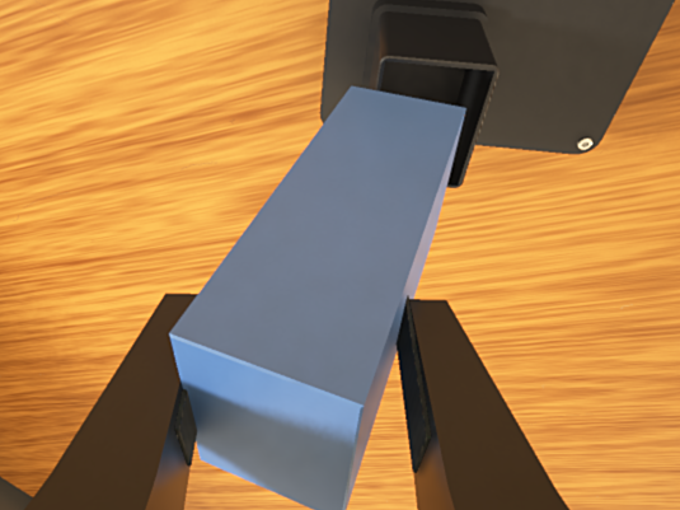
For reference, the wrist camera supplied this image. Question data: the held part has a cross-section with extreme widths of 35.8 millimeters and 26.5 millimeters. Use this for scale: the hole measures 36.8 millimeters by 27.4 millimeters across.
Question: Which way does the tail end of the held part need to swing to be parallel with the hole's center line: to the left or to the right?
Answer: right
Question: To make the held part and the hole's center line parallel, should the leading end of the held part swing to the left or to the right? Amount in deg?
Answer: 15° left
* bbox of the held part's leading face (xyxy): [341, 85, 466, 229]
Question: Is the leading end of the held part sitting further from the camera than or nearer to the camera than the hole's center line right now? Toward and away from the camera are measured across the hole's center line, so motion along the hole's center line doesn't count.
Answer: nearer
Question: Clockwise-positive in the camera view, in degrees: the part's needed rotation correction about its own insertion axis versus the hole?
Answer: 2°
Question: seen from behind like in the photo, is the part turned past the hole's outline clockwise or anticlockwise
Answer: anticlockwise
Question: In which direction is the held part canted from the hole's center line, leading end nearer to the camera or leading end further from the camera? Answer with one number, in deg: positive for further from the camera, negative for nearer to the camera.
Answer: 5
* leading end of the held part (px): (396, 161)
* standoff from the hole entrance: 18.2 mm
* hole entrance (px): (424, 128)
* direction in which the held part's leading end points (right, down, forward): [0.38, -0.61, 0.70]
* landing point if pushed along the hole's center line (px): (394, 123)
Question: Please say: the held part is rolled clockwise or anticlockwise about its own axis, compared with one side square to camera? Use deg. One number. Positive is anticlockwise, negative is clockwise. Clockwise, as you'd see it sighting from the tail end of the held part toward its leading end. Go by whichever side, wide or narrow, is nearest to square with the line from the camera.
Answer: 13
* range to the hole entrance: 15.0 cm
